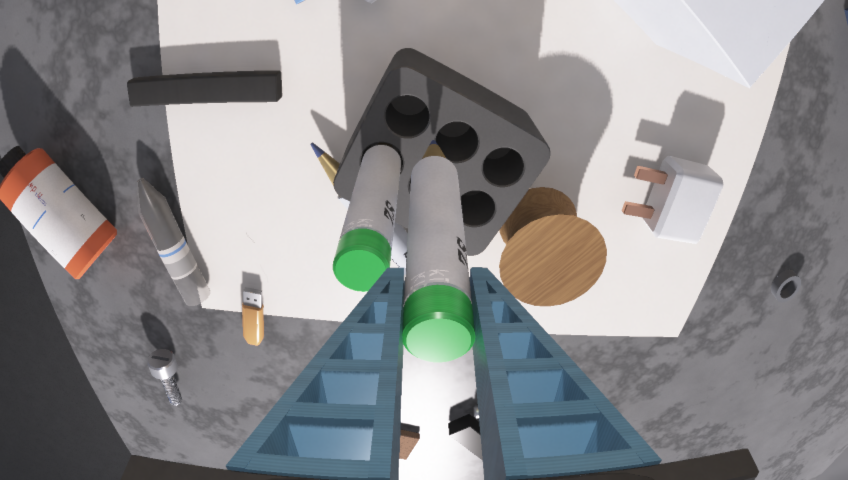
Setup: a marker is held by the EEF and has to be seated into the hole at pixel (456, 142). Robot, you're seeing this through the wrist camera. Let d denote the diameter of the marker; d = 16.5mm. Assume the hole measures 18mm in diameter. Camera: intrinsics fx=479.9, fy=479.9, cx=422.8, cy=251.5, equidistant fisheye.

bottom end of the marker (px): [433, 141]
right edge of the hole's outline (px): [478, 140]
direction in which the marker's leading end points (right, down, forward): [0.01, -0.60, 0.80]
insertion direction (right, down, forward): [0.00, -0.55, 0.83]
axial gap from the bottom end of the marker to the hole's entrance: 2.0 mm
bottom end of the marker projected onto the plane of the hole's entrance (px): [433, 140]
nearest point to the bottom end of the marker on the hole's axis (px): [457, 143]
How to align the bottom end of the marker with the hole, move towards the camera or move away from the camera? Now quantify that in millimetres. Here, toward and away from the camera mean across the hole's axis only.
away, 2.1 mm
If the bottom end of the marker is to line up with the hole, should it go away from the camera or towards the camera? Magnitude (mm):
away, 2.1 mm
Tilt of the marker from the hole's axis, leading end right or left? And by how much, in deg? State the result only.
right, 1°
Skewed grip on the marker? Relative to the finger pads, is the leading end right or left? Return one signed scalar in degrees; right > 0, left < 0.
0
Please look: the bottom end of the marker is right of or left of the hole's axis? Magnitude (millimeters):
left, 9.6 mm
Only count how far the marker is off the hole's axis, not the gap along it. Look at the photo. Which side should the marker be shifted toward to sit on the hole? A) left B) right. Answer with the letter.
B
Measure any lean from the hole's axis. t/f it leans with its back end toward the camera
false
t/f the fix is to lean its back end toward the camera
true
